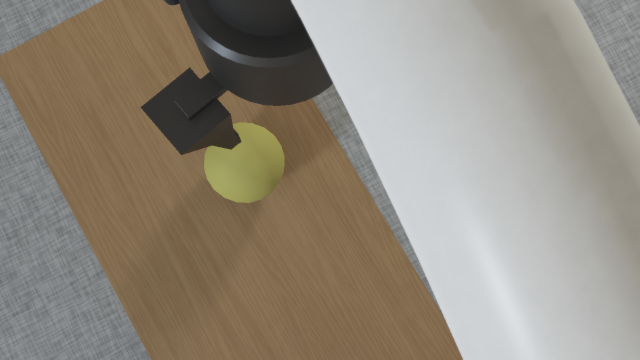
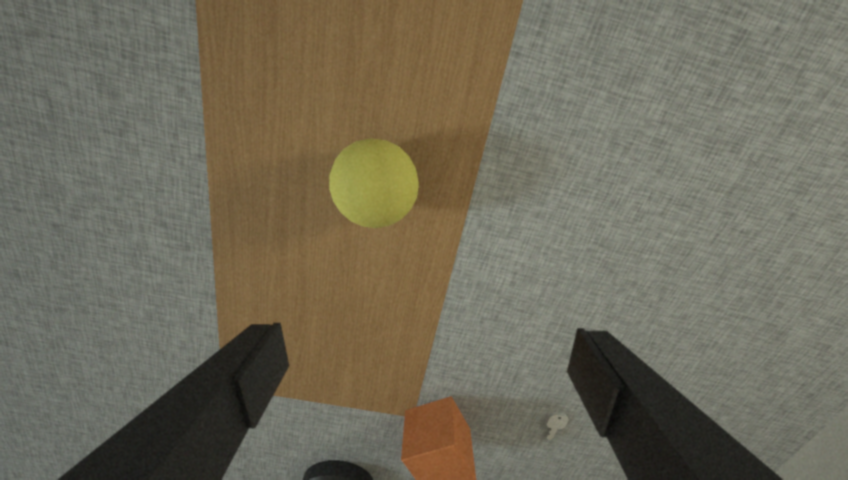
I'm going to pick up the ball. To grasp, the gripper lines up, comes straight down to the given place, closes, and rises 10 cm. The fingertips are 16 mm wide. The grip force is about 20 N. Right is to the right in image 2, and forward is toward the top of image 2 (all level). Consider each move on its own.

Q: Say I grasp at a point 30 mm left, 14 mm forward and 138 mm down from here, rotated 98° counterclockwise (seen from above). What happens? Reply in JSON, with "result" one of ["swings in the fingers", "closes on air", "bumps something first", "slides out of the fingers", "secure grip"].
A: {"result": "secure grip"}

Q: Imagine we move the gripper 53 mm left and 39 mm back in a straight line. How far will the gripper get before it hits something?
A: All the way

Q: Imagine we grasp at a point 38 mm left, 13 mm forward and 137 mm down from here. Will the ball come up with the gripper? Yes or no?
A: Yes

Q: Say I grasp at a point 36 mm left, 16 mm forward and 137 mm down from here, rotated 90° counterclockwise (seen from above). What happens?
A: It's held firmly, and lifts cleanly.

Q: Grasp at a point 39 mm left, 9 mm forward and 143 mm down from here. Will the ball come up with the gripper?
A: Yes.

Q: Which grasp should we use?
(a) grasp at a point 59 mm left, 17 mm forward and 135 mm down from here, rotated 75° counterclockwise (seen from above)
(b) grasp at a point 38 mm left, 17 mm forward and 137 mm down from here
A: (b)

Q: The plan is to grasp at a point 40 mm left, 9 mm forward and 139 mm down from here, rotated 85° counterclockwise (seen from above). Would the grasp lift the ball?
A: Yes

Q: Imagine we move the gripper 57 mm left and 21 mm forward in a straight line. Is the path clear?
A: Yes
